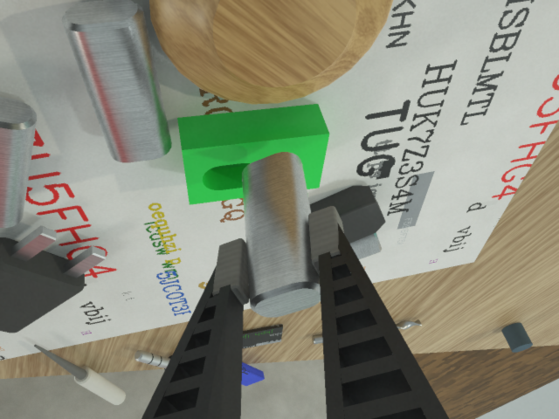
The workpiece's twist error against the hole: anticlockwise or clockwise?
The twist error is anticlockwise.
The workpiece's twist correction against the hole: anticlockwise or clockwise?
The twist correction is clockwise.
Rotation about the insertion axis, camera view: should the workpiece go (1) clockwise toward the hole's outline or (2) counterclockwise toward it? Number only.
1
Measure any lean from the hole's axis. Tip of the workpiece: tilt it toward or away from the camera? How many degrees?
Toward, 5°
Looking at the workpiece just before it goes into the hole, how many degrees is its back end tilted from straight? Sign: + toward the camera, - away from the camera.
+5°
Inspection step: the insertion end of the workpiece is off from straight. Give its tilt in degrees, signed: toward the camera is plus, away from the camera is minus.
-5°
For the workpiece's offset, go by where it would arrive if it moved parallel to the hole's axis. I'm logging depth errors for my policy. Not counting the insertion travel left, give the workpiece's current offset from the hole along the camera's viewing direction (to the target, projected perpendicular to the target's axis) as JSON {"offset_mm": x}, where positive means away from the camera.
{"offset_mm": -9.1}
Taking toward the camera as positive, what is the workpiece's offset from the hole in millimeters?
9.1 mm
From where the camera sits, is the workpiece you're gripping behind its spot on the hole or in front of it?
In front
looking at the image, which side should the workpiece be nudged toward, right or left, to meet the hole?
left
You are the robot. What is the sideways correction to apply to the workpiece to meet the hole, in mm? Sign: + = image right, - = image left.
-13.2 mm
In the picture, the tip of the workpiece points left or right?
right
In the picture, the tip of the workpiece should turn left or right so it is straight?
left
